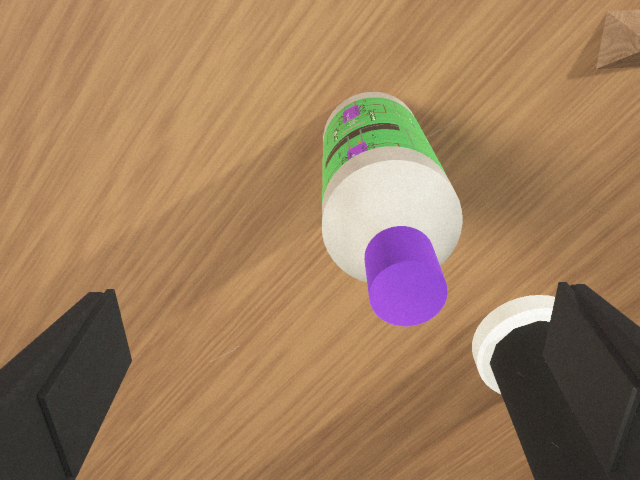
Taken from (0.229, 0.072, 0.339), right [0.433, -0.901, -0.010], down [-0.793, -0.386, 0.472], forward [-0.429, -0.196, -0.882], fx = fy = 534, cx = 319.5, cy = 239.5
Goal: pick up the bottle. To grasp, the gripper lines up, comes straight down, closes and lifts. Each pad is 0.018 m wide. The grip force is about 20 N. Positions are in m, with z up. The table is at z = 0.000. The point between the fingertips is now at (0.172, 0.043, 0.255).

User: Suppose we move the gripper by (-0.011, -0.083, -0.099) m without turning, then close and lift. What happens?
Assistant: A finger hits the bottle on the way in.

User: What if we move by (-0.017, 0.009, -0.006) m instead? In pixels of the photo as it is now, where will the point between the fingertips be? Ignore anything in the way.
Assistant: (261, 349)

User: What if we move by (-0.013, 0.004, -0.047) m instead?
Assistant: (298, 250)

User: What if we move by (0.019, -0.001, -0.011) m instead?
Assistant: (383, 221)

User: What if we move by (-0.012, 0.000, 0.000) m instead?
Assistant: (309, 363)
